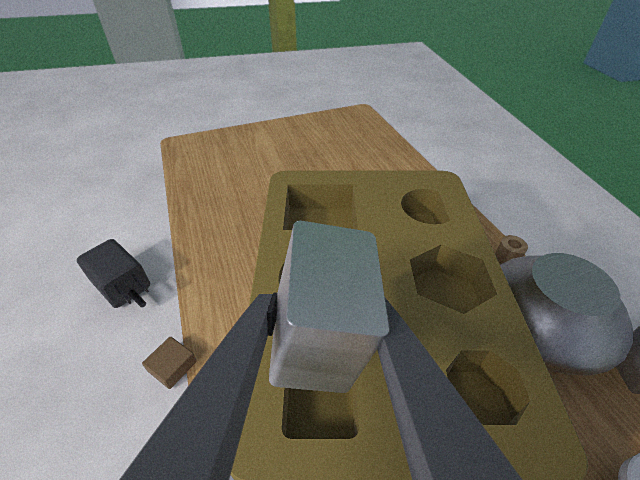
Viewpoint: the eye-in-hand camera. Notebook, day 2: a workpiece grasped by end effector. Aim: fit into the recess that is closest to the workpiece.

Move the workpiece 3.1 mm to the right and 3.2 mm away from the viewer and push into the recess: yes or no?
No. That move goes the wrong way. Swing the workpiece's top 13° to the left, pivoting on its leading end. Move the workpiece 3.1 mm to the right and 3.2 mm toward the viewer. Then guide it straight in.
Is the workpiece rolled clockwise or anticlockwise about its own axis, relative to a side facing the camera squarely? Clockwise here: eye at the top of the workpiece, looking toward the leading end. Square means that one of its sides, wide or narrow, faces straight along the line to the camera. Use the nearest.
Anticlockwise
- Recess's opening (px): (320, 384)
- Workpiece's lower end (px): (311, 336)
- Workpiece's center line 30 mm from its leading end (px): (331, 285)
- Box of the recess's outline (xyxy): [280, 340, 359, 438]
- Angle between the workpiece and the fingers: 59°
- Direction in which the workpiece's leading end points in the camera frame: [-0.22, 0.69, 0.69]
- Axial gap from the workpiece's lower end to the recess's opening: 33.2 mm
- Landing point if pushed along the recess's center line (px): (312, 377)
